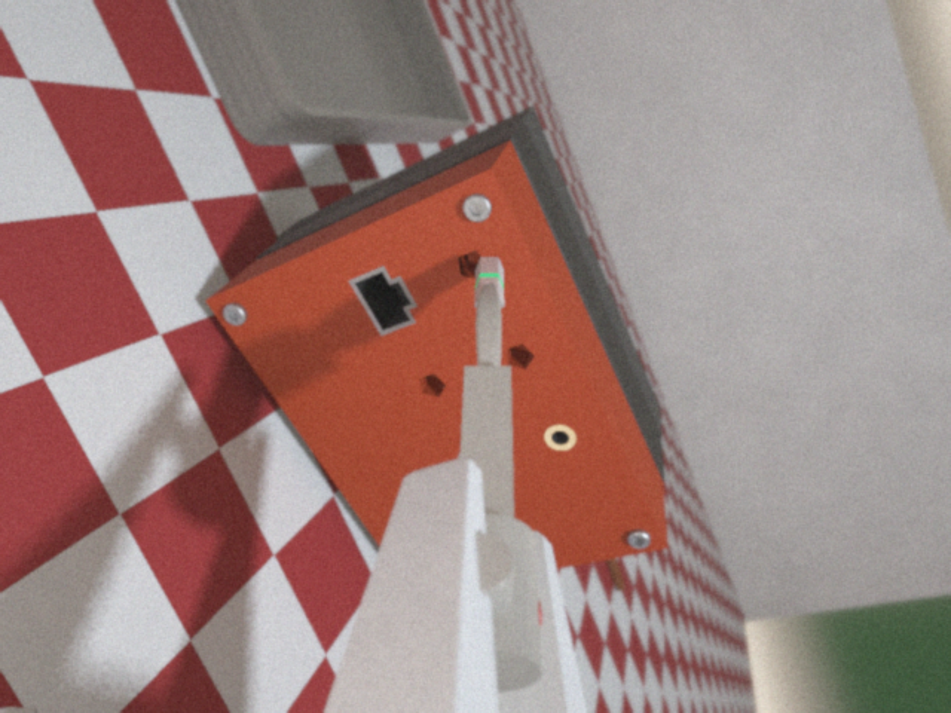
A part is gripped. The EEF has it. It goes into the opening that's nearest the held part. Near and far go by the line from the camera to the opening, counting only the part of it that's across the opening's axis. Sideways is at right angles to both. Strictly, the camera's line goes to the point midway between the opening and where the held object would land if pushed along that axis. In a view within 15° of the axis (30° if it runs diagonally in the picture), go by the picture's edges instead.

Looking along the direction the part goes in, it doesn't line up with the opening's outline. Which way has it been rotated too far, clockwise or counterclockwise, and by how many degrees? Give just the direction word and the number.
clockwise 27
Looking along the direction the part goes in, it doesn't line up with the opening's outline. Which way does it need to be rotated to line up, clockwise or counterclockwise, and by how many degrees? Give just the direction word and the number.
counterclockwise 27
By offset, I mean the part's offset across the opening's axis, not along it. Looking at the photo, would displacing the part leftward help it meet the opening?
Yes
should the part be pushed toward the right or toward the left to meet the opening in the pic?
toward the left
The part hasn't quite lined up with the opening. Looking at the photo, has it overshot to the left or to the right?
It has overshot to the right.
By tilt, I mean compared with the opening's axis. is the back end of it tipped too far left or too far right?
right
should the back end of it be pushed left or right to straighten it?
left
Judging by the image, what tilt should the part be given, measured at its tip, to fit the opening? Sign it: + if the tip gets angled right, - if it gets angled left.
15°
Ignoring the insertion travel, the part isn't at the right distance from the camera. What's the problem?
It's too close to the camera.
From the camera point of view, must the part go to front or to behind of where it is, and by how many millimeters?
To behind, 3.3 mm
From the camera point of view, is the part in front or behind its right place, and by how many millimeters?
In front, 3.3 mm
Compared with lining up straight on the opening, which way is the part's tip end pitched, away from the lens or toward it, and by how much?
Toward the lens, 11°
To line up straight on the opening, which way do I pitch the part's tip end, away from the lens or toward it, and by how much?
Away from the lens, 11°
